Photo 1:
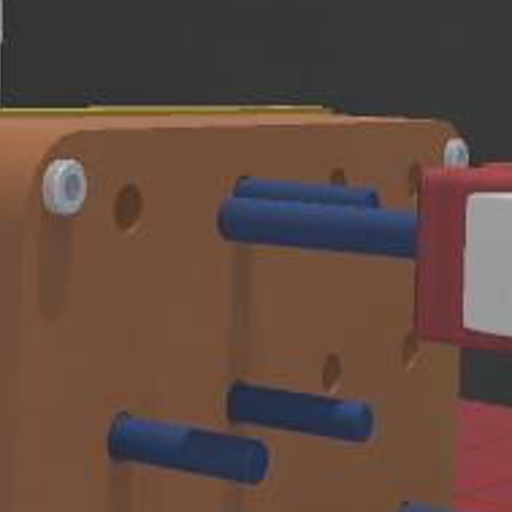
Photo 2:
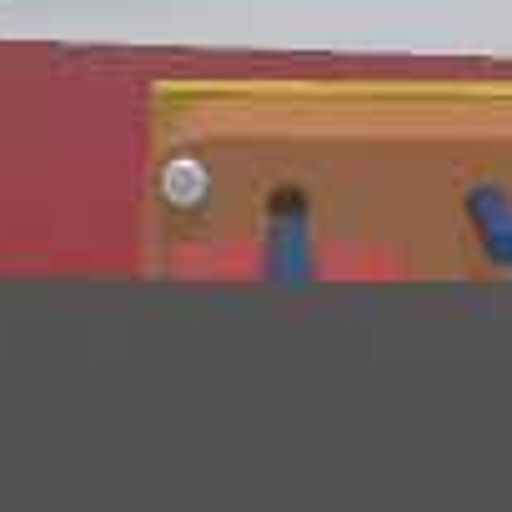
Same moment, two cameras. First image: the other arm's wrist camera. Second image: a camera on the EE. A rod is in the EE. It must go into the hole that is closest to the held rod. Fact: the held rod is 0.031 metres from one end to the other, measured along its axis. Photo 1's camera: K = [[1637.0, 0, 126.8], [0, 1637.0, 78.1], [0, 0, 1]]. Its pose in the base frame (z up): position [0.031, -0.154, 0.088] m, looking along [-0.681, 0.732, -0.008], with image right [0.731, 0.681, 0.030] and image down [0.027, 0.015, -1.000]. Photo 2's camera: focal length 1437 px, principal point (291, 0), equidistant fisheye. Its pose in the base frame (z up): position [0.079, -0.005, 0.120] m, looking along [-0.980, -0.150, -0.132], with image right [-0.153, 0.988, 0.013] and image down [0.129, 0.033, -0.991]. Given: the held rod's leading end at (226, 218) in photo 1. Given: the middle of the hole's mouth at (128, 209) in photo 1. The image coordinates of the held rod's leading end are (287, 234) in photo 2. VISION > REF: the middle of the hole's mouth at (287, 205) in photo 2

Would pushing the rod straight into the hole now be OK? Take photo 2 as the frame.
Yes. It's lined up and straight, so guide it straight in.
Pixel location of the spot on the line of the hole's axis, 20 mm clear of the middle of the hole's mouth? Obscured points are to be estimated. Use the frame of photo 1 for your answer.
(299, 224)
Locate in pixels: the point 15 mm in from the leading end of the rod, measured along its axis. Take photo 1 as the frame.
(363, 230)
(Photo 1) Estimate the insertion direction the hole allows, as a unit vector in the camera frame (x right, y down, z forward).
[-0.83, -0.03, 0.56]
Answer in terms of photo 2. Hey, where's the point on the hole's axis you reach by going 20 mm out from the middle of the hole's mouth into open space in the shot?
(287, 256)
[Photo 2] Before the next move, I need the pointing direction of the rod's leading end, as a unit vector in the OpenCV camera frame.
[0.00, -0.13, 0.99]
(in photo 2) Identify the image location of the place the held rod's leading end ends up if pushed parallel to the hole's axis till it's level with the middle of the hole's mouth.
(287, 205)
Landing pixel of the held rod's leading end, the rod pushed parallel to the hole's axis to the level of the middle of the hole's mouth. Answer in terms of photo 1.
(128, 209)
